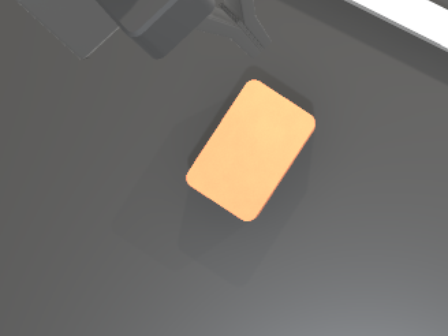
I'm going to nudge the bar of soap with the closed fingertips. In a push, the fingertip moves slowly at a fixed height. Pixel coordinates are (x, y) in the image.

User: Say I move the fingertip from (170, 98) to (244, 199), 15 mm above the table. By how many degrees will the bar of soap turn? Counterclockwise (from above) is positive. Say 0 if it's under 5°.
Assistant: 47

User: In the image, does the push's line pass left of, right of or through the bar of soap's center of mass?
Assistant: Left of it

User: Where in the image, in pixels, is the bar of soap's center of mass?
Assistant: (252, 150)

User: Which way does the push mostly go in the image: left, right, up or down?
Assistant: down
